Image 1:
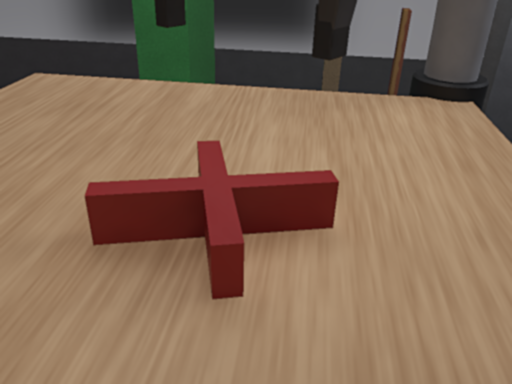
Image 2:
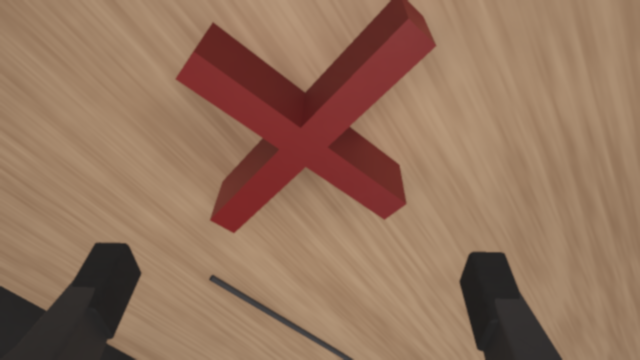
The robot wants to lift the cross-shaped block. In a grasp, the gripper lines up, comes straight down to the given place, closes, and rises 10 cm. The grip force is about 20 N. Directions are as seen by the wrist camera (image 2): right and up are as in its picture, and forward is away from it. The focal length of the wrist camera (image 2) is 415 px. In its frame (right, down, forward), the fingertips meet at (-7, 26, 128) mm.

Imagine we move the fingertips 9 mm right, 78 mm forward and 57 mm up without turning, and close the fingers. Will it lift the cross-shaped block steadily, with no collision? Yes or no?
Yes
